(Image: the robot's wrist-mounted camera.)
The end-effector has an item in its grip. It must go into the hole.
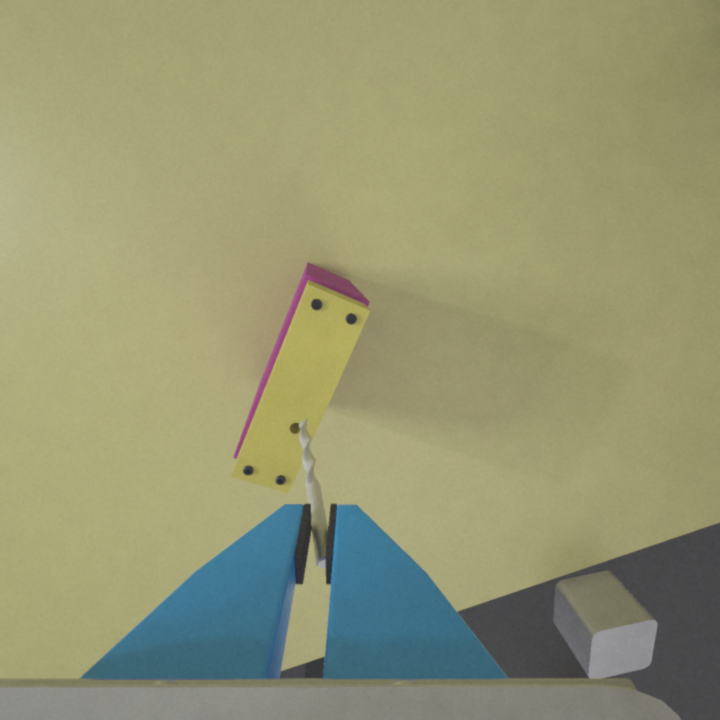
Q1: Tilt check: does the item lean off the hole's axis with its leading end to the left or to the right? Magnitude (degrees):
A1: 7° left
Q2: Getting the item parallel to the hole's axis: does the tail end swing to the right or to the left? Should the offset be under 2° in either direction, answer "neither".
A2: left
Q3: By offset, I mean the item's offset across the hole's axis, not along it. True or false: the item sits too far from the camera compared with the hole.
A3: False
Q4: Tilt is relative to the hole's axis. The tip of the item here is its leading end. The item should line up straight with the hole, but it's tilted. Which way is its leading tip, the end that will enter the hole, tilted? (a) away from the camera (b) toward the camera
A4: b
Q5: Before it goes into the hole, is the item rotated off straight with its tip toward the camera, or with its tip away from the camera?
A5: It's rotated with its tip toward the camera.
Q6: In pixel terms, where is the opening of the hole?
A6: [295, 428]
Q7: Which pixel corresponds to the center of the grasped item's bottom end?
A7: [303, 422]
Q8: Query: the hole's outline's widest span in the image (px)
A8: 13
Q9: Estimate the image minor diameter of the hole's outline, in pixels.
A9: 11
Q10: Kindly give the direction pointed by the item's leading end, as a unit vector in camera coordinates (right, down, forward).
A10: [-0.22, -0.49, 0.84]
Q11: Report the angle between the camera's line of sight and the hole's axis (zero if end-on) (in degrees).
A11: 27
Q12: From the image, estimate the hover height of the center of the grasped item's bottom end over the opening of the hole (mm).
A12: 4
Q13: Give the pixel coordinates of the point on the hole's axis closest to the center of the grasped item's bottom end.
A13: [295, 433]
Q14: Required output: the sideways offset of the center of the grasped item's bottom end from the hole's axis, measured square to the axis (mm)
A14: 5
